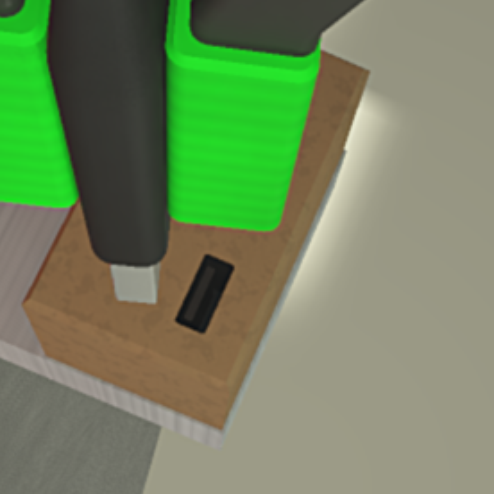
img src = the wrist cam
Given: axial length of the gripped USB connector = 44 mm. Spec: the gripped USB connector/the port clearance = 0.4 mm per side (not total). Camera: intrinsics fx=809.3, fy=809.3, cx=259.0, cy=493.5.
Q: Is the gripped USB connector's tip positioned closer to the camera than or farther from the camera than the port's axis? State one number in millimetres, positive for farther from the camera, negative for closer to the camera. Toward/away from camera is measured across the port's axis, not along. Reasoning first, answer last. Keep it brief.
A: Leading end at [141, 252], port at [204, 293]
Gap along the axis ≈ 34.3 mm
Pushed straight in, it lands at [151, 356]
Its miss has a component of 63.3 px closer to the camera
Scale that way ≈ 6.1 px/mm
Offset = 63.3 / 6.1 = 10.4 mm
Answer: -10.4
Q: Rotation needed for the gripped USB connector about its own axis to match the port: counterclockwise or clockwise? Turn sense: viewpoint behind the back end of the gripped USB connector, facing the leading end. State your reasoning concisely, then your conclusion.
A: Across its leading end, its midline runs from [121, 250] to [161, 254]
Matched to the port, that would run from [122, 244] to [159, 260]
So it's rolled about 19° counterclockwise
Answer: clockwise
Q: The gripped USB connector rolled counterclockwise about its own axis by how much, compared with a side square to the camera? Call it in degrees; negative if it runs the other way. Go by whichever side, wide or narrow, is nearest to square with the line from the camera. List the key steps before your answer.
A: Across its leading end, its midline runs from [121, 250] to [161, 254]
Square to the camera, that would run from [121, 254] to [161, 251]
So it's rolled about 11° clockwise
Answer: -11
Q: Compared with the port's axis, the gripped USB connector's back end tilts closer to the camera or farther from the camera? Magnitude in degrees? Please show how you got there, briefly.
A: If it were straight, the gripped USB connector would be seen about 26° from end-on
It's seen about 27° from end-on
Its back end leans 27 - 26 = 1° farther from the camera, so its leading end points closer to the camera
Answer: farther, 1°
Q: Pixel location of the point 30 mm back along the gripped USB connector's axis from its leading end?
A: [120, 68]
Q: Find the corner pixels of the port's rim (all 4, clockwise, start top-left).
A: [205, 252], [235, 265], [204, 335], [173, 322]
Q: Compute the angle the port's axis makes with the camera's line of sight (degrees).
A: 24°
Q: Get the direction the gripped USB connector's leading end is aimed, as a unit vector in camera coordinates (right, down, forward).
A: [-0.09, 0.17, 0.98]
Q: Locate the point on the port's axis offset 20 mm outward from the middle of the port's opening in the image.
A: [209, 231]
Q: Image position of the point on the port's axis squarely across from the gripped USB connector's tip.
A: [213, 170]
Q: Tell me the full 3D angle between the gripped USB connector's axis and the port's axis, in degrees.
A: 0°
